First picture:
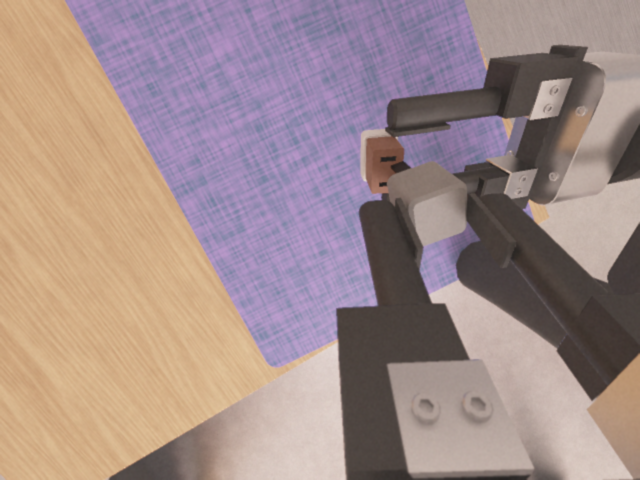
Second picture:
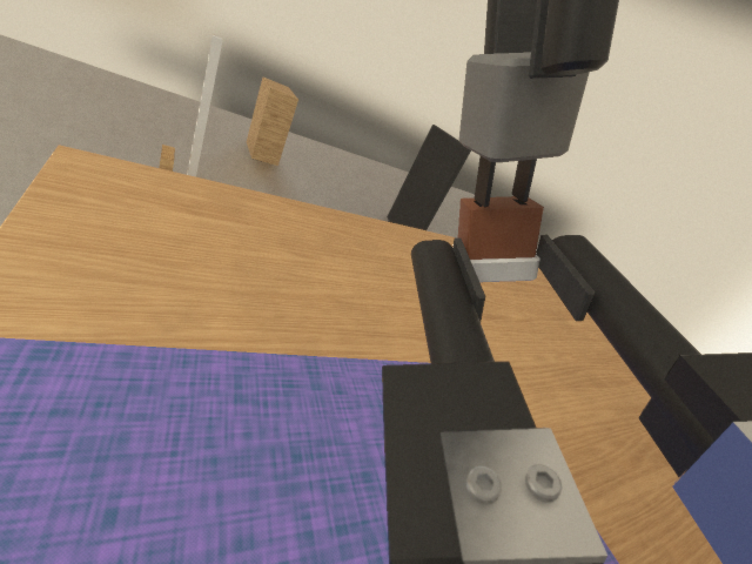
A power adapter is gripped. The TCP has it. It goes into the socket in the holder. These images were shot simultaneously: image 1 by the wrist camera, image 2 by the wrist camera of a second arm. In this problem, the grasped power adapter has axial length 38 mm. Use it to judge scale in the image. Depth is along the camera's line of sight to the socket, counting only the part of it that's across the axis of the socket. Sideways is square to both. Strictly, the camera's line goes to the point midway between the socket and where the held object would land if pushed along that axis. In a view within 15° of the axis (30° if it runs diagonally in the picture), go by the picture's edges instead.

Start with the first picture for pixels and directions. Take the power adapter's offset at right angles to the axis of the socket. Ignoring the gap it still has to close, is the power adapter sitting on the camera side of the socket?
No
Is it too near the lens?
No
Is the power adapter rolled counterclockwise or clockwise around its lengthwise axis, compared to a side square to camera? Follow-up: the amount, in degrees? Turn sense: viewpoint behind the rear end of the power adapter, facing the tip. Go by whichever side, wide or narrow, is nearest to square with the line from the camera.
Clockwise, 30 degrees
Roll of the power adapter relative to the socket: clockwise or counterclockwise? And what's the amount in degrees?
Counterclockwise, 13 degrees
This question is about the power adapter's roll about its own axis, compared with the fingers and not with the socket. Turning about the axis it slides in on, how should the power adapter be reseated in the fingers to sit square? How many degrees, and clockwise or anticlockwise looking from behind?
13 degrees clockwise
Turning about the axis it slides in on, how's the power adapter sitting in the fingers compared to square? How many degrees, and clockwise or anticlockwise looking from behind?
13 degrees anticlockwise
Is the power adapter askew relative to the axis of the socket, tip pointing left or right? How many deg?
Left, 7 degrees
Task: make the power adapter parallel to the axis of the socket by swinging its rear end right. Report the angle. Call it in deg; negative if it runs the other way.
-7
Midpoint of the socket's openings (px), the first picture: (387,171)
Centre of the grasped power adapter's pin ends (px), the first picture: (398,176)
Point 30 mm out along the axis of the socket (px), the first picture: (405,204)
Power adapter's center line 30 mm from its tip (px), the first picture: (430,208)
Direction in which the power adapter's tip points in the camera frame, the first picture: [-0.20, -0.55, 0.81]
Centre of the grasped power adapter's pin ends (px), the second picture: (500,201)
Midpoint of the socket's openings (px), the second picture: (500,202)
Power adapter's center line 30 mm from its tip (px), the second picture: (520,91)
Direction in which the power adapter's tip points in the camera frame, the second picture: [0.02, 0.83, 0.55]
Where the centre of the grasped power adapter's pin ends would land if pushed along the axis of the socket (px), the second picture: (499,207)
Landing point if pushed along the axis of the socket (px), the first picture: (397,174)
